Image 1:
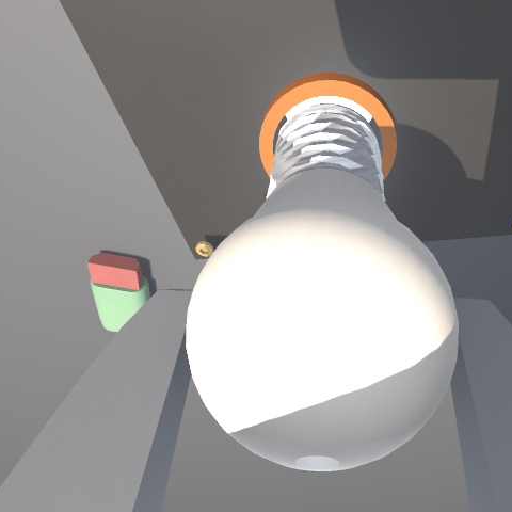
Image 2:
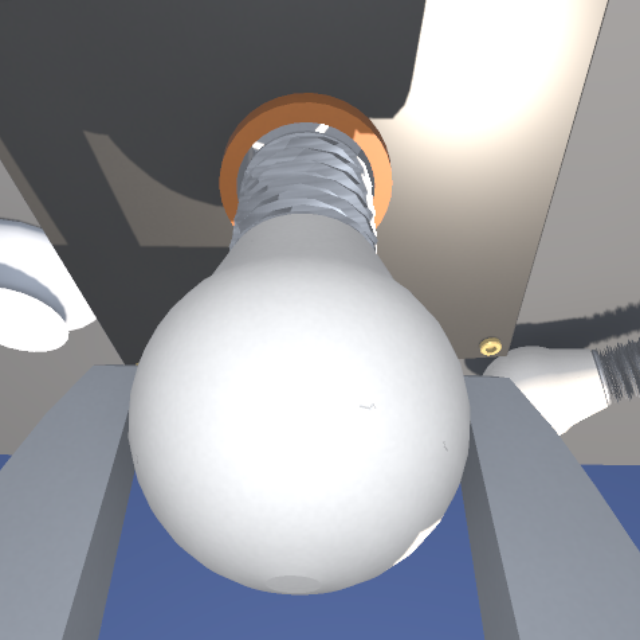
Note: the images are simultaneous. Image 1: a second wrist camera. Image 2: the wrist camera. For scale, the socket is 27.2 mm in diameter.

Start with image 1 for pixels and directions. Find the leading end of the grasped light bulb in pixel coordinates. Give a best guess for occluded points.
[327, 152]
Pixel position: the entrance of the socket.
[327, 152]
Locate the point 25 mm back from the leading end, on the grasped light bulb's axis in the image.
[325, 219]
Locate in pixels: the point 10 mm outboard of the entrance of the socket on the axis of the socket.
[326, 176]
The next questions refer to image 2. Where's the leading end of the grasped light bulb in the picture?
[305, 192]
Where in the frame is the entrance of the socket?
[305, 192]
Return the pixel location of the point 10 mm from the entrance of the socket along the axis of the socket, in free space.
[304, 223]
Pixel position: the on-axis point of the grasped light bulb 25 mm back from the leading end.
[302, 277]
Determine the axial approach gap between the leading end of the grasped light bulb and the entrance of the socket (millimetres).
0.2
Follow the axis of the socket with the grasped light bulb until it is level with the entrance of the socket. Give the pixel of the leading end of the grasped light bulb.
[305, 192]
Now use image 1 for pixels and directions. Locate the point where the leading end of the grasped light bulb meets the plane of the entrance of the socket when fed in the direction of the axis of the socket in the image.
[327, 152]
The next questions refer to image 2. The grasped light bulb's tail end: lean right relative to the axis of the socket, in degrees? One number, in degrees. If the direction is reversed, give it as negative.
0
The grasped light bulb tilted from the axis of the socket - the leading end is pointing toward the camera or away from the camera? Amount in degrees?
0 deg
